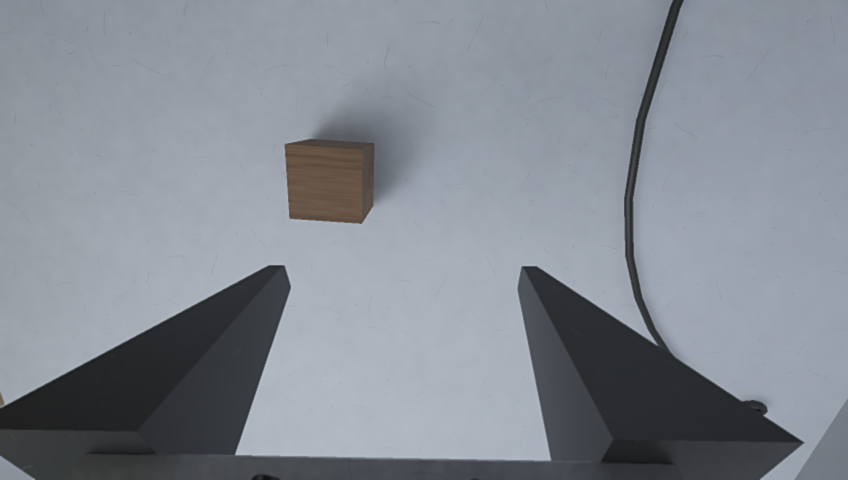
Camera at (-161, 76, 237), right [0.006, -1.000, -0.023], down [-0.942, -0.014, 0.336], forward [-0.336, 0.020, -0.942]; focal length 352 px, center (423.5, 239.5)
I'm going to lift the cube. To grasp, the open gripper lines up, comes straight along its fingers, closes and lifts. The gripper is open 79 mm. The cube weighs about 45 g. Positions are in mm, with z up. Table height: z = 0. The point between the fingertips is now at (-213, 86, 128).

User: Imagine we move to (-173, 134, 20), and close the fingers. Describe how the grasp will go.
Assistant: It's held firmly, and lifts cleanly.
